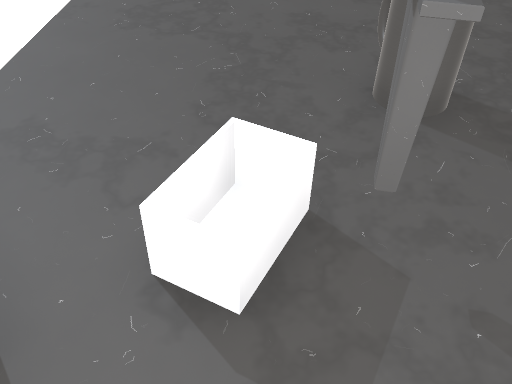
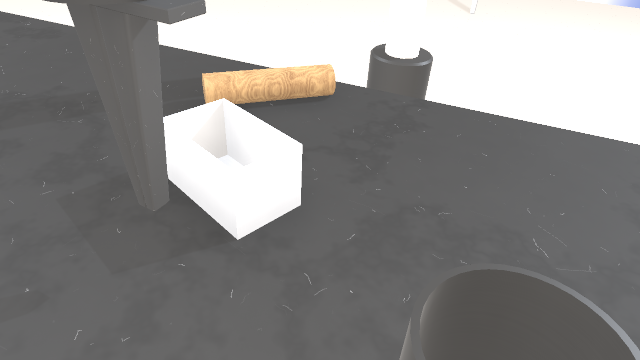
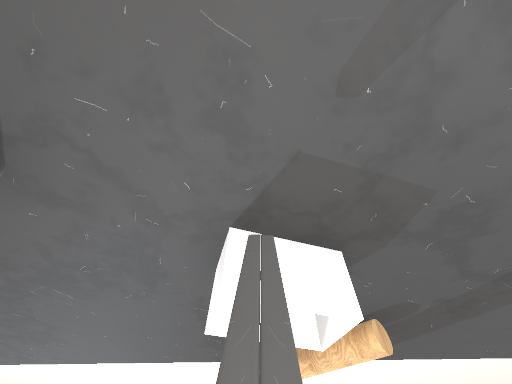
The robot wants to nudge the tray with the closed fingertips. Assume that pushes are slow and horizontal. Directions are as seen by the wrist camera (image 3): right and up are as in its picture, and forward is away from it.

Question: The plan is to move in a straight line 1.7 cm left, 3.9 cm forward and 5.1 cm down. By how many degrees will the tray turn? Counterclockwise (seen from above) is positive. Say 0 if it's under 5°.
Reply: 17

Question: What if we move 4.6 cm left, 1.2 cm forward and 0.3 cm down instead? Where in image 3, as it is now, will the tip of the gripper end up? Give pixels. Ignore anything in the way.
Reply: (181, 241)

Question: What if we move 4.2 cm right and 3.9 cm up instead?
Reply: (339, 168)

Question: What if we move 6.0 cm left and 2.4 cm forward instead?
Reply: (167, 233)

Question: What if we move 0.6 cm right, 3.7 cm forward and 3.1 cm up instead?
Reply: (268, 184)
